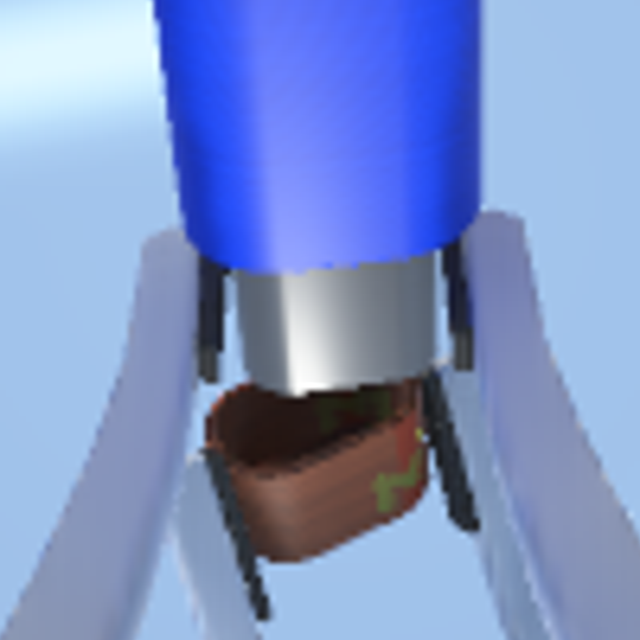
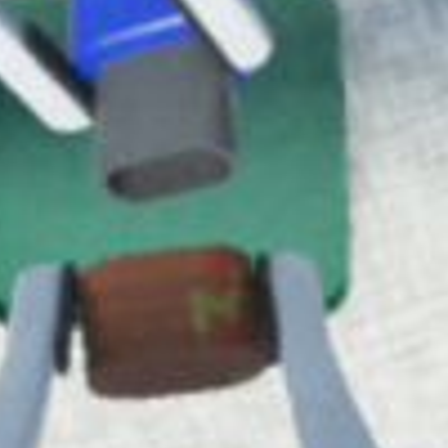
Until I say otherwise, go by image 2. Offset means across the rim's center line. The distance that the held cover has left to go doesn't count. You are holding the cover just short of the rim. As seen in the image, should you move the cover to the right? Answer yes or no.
Yes
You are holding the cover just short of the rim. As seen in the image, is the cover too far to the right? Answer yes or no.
No
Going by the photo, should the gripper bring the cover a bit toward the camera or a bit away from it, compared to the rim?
A bit toward the camera, 5.1 mm.
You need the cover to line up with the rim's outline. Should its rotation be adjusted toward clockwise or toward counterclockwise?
It should be adjusted toward counterclockwise.
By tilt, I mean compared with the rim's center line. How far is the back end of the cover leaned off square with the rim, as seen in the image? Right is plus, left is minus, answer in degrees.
4°
